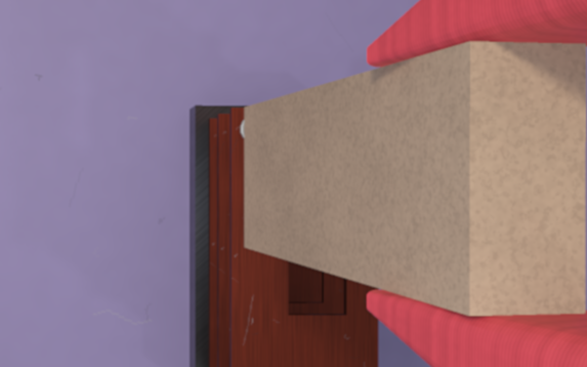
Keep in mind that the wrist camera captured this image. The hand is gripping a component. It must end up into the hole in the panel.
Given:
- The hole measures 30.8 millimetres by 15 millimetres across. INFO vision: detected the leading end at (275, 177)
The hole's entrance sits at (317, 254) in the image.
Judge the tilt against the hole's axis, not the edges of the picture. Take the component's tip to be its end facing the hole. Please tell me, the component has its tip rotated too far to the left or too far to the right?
Too far to the left.

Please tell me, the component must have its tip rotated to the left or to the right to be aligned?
To the right.

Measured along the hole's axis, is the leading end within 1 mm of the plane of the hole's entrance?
no

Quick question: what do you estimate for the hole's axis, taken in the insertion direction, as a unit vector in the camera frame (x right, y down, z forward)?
[-0.03, 0.00, 1.00]

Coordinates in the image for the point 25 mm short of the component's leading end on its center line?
(320, 177)

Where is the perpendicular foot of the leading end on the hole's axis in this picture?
(367, 271)

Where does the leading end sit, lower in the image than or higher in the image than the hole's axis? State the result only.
higher

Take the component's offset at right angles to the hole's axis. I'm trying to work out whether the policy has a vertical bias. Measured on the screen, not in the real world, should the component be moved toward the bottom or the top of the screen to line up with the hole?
Bottom

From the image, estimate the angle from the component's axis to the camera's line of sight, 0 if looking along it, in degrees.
19

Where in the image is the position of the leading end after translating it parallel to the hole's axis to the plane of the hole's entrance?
(241, 177)
